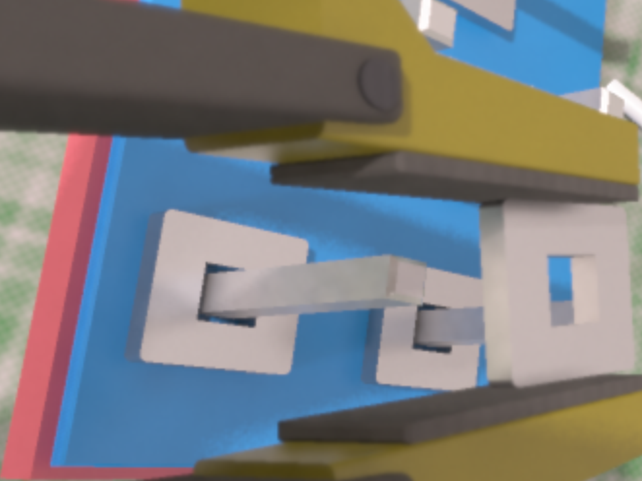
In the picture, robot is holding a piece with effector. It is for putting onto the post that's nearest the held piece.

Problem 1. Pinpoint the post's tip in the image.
[410, 279]
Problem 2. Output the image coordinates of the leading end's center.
[548, 291]
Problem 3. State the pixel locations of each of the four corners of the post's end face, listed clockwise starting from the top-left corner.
[398, 260], [425, 267], [422, 298], [394, 293]
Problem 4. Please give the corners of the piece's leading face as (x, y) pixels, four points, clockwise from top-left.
[476, 201], [601, 209], [610, 369], [486, 388]
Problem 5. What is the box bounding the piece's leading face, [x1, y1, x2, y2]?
[476, 201, 610, 388]
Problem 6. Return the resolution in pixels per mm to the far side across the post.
5.8
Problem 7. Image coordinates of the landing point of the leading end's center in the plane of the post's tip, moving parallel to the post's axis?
[435, 300]
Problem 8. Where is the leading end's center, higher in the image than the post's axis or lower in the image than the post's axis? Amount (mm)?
Lower, 3.3 mm
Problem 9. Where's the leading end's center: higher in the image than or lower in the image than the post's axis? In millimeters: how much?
Lower, 3.3 mm
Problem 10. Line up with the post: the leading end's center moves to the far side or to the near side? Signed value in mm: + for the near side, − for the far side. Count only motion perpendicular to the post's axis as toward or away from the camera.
4.0
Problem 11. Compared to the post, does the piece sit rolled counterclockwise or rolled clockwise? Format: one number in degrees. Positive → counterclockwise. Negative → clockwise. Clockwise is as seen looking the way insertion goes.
11
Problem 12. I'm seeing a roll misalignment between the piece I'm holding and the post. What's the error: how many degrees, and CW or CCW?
11° CCW
